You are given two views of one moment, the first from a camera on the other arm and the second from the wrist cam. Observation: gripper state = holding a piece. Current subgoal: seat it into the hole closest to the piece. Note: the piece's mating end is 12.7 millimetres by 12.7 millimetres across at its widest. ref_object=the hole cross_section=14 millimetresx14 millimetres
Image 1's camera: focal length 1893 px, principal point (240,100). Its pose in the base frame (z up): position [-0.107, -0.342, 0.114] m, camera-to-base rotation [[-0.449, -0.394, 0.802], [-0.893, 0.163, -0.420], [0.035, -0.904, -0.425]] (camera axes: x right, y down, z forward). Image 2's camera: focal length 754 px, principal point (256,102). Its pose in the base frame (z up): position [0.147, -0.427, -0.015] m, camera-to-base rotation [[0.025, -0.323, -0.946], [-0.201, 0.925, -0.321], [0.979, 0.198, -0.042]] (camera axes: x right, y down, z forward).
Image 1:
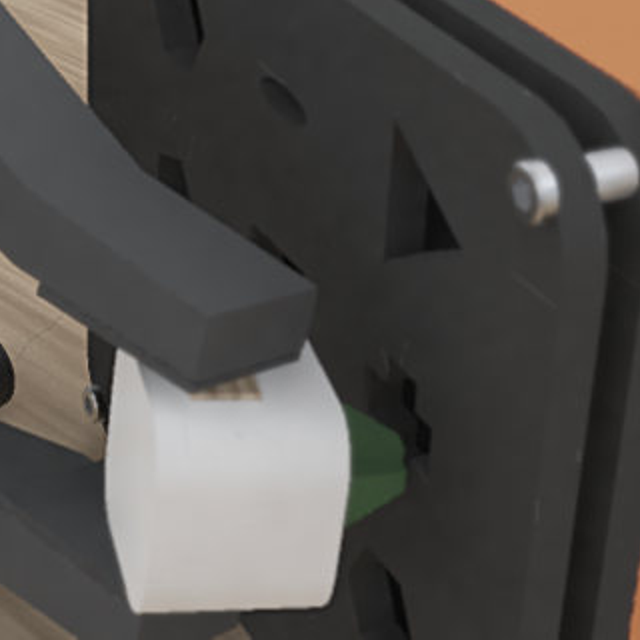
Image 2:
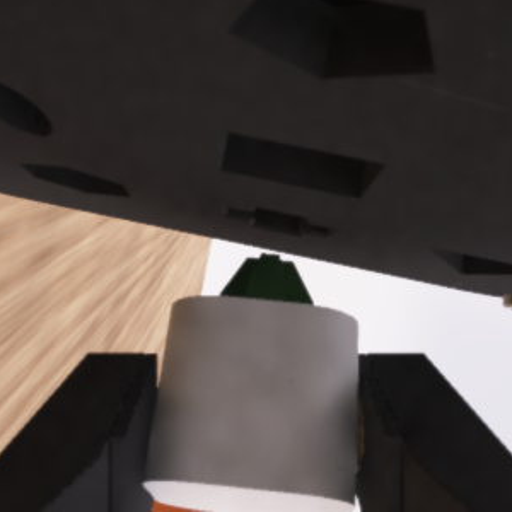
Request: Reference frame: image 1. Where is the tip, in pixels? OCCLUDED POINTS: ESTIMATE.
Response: (396,465)

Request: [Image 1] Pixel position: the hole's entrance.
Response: (395,421)

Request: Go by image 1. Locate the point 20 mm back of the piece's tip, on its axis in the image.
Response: (223,468)

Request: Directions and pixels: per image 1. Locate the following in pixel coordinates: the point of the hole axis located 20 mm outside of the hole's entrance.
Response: (242,463)

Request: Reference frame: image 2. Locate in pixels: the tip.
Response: (269,262)

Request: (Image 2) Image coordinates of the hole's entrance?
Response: (277,222)

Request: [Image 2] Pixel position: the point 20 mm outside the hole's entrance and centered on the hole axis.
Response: (247,378)

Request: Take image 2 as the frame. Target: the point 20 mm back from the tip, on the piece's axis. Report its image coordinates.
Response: (256,411)

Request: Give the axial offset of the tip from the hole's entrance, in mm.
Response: 4.4

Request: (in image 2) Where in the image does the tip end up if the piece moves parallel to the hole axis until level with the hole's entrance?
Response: (275,231)

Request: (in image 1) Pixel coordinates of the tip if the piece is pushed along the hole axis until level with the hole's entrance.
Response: (429,456)

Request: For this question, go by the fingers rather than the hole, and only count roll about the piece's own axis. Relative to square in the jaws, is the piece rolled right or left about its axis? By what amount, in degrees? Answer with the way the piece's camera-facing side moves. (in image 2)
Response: 1 deg right

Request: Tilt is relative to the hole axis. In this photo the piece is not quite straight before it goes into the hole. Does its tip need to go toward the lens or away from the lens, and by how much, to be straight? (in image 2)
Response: Toward the lens, 15°

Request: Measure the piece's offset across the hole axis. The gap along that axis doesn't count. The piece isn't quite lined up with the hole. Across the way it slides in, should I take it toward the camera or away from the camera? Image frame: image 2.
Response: toward

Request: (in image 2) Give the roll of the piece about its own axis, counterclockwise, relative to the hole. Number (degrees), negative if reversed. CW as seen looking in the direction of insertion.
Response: 3

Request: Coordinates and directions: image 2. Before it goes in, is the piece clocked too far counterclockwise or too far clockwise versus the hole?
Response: counterclockwise

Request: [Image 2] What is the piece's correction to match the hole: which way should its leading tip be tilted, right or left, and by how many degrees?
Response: Right, 6 degrees

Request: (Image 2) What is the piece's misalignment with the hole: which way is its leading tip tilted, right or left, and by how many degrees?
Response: Left, 6 degrees

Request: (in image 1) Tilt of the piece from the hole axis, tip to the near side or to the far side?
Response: near side

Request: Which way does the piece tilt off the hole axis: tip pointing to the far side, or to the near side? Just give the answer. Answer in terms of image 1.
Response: near side
